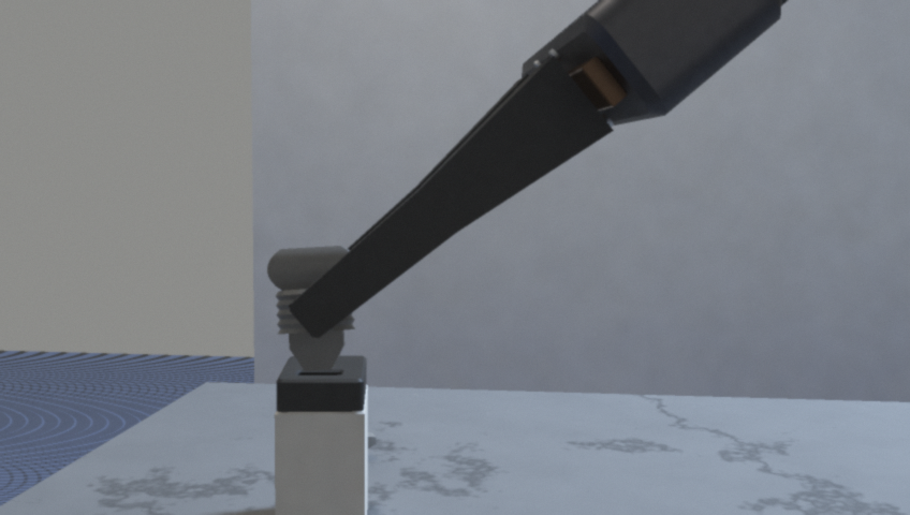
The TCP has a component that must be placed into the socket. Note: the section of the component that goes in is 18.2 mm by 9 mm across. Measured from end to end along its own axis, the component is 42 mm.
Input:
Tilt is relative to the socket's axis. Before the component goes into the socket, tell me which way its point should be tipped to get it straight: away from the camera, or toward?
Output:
Away
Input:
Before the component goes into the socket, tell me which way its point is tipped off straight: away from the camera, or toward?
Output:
Toward
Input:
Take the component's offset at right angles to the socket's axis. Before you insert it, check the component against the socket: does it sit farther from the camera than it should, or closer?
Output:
Closer
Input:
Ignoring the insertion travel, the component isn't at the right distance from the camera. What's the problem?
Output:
It's too close to the camera.
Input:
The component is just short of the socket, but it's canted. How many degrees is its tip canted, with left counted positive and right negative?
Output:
-3°
